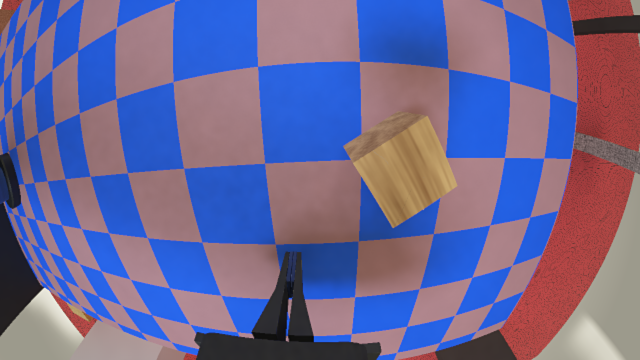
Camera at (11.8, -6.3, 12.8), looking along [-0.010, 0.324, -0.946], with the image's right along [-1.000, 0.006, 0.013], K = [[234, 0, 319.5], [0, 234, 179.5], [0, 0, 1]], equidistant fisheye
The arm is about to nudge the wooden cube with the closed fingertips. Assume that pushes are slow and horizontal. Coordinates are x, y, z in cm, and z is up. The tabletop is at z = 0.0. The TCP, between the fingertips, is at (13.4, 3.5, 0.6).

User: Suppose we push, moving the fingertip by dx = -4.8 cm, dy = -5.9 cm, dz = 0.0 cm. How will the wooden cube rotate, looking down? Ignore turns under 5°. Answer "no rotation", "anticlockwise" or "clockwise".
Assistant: no rotation

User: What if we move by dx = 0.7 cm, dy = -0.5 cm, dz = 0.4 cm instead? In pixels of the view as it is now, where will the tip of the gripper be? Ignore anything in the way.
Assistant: (282, 258)

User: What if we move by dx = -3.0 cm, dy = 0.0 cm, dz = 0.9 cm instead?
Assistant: (341, 268)
